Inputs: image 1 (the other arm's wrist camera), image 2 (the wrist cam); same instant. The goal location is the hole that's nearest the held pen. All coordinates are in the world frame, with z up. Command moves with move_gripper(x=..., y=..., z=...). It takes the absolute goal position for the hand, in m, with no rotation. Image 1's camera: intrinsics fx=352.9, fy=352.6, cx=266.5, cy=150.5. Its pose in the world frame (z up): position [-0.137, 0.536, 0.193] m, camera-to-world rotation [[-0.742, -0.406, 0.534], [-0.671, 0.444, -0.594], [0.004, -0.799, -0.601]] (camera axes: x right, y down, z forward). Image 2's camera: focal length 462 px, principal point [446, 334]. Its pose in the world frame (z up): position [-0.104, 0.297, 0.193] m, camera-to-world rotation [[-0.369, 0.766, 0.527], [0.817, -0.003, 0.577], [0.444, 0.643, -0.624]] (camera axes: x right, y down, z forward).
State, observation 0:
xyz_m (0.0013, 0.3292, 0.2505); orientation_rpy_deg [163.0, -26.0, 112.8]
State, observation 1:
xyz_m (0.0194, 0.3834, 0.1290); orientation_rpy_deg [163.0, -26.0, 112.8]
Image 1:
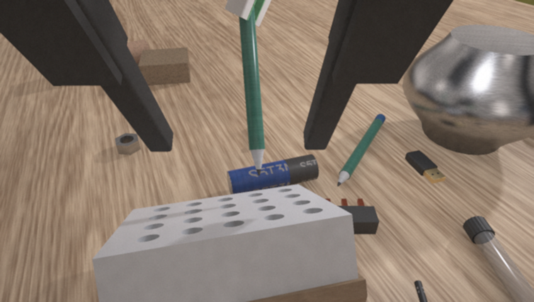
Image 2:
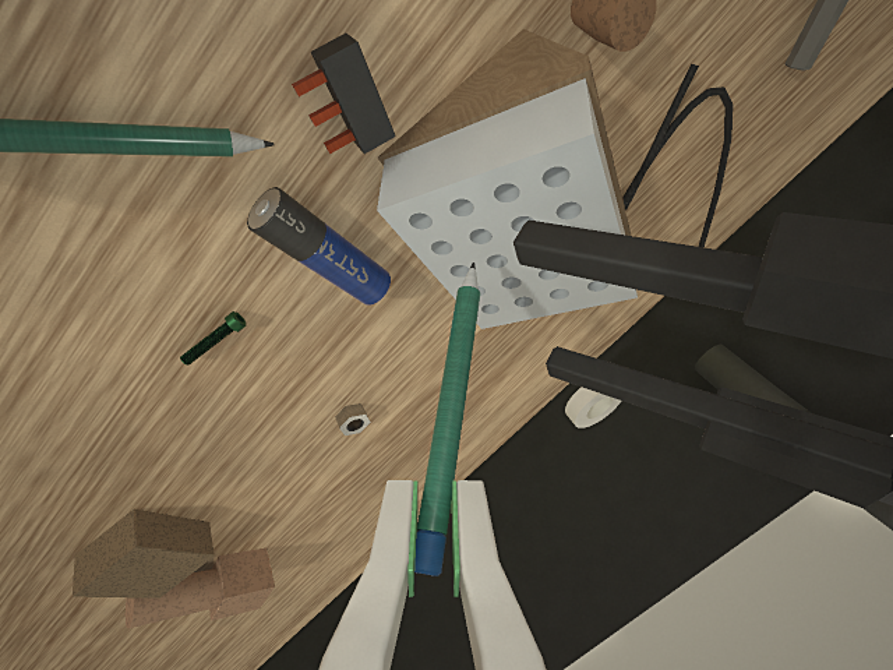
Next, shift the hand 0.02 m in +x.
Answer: move_gripper(x=0.0394, y=0.3834, z=0.1290)
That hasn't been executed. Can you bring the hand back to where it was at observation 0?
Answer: move_gripper(x=0.0013, y=0.3292, z=0.2505)
